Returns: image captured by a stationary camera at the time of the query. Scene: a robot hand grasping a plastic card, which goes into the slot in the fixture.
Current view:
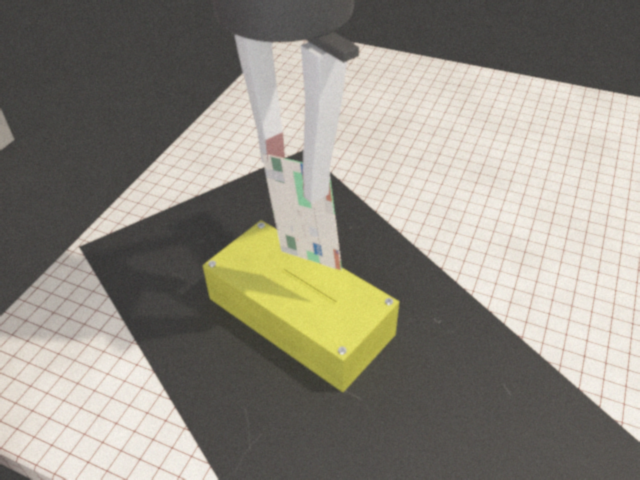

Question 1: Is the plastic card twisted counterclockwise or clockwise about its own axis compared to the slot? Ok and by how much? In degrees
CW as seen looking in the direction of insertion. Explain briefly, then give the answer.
Across its lower end, its midline runs from x=283, y=251 to x=339, y=269
Matched to the slot, that would run from x=285, y=249 to x=337, y=272
So it's rolled about 7° counterclockwise
Answer: 7° counterclockwise
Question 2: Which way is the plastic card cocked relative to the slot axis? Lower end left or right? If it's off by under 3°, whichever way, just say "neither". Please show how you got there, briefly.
Lower end at x=310, y=260
50 mm back along its center line: x=301, y=205
If it were straight, that would be at x=308, y=211
The difference has a component of 6.9 px left
At about 1.44 px/mm, that's 6.9 / 1.44 = 4.8 mm
Its tail end leans asin(4.8 / 50) = 6° that way, so its lower end points right
Answer: Right
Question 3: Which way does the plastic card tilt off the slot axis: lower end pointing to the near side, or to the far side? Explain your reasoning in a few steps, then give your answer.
If it were straight, the plastic card would be seen about 43° from end-on
It's seen about 51° from end-on
Its tail end leans 51 - 43 = 8° to the far side, so its lower end points to the near side
Answer: Near side
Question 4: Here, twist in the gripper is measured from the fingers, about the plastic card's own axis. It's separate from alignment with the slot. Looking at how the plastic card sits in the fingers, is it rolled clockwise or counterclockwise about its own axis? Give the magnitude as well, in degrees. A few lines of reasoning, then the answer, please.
Across its lower end, its midline runs from x=283, y=251 to x=339, y=269
Square in the fingers, that would run from x=290, y=245 to x=332, y=276
So it's rolled about 19° counterclockwise
Answer: 19° counterclockwise
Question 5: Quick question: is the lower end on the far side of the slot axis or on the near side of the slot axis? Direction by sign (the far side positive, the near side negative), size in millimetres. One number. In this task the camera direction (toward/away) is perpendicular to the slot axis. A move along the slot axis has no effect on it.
-4.0
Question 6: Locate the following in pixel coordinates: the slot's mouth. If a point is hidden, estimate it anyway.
x=309, y=285
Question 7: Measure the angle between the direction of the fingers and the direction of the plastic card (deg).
10
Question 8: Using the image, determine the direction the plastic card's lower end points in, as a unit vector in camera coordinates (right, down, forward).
[0.12, 0.79, 0.60]
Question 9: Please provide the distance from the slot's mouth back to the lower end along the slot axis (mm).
32.6
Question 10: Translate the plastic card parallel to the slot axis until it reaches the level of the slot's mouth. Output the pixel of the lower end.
x=311, y=288
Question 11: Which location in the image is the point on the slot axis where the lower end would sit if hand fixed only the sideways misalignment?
x=308, y=256
